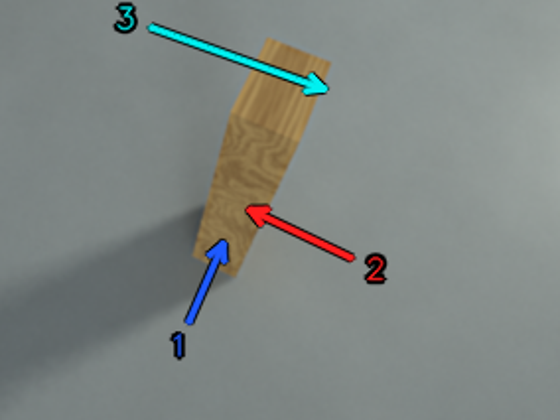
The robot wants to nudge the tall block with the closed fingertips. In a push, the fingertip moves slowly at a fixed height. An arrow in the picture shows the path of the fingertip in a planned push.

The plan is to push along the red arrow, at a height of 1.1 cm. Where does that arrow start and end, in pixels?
From (351, 257) to (249, 209)

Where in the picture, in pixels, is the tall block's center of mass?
(248, 177)

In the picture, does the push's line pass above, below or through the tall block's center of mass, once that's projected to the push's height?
Above it

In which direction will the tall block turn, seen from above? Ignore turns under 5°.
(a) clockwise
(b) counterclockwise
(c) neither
b
